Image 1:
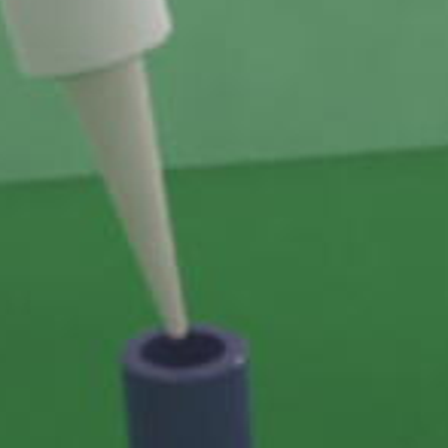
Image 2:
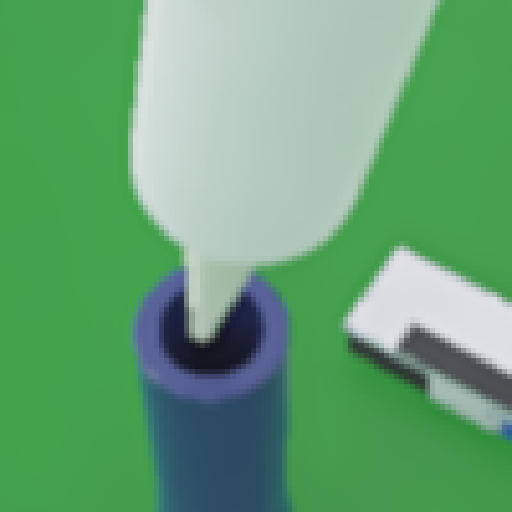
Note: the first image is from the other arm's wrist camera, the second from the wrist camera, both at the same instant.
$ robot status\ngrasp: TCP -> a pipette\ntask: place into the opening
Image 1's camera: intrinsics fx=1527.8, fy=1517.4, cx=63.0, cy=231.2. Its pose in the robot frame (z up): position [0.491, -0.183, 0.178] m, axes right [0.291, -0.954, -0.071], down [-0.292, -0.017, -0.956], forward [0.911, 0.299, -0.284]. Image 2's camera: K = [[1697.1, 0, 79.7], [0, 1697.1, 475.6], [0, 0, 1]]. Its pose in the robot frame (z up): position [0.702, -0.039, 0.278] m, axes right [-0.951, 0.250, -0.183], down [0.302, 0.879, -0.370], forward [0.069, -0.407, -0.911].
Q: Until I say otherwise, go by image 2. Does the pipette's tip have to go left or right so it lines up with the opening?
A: Right
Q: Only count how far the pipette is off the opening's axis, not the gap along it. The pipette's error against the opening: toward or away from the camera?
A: Toward
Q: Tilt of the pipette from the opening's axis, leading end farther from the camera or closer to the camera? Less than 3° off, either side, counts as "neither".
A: Farther
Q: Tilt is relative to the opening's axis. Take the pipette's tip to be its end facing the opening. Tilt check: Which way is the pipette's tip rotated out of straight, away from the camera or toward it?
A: The tip is rotated 8.3° away from the camera.
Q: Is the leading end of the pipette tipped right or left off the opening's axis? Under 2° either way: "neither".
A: Left
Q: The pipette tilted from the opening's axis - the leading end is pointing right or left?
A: Left
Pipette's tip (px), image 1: (178, 333)
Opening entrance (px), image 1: (182, 349)
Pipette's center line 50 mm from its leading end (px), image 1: (86, 17)
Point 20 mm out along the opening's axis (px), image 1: (173, 223)
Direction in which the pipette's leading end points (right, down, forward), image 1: [0.28, 0.88, 0.38]
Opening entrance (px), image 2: (211, 329)
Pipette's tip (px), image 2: (202, 329)
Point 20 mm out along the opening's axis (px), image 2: (205, 242)
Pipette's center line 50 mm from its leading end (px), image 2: (252, 137)
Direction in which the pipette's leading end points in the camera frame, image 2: [-0.02, 0.26, 0.96]
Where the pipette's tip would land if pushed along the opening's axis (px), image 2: (202, 337)
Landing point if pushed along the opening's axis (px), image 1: (179, 345)
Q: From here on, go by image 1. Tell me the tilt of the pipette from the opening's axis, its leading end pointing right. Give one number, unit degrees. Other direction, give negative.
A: +10.4
